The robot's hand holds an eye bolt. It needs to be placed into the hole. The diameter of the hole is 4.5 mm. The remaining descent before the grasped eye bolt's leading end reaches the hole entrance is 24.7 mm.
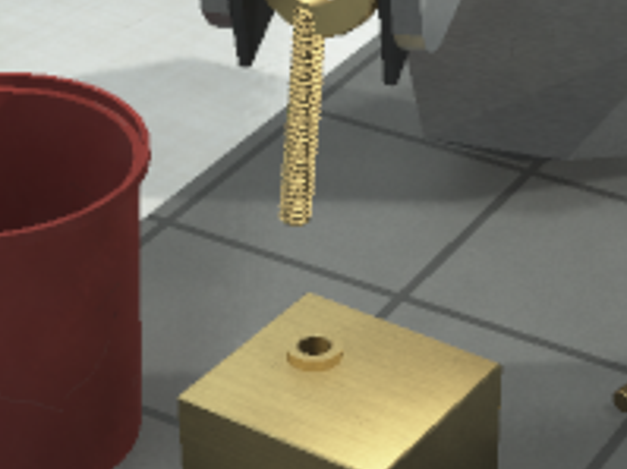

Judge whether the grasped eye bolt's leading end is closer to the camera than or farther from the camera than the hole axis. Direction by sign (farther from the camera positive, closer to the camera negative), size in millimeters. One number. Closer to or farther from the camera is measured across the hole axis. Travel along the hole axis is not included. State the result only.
-8
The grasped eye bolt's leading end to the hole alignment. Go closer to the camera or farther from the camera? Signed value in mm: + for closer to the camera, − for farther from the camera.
-8
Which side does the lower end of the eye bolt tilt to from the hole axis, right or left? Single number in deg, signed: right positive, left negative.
-4.9
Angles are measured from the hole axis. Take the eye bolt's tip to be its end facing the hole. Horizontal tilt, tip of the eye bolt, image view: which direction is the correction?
Right
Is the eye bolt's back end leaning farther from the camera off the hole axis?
No
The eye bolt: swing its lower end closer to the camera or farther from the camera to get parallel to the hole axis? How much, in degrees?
Closer, 2.6°
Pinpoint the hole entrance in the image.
(314, 344)
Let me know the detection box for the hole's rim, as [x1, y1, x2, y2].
[297, 335, 330, 354]
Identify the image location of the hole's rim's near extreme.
(314, 354)
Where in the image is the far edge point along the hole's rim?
(313, 335)
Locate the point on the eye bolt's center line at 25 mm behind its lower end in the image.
(308, 39)
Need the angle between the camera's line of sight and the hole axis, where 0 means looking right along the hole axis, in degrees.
55.0°
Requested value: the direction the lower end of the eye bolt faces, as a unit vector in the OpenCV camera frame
[-0.07, 0.77, 0.63]
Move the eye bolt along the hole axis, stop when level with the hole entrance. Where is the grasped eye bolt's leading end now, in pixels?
(298, 381)
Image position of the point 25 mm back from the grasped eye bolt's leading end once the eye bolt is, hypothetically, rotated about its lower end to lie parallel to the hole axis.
(290, 34)
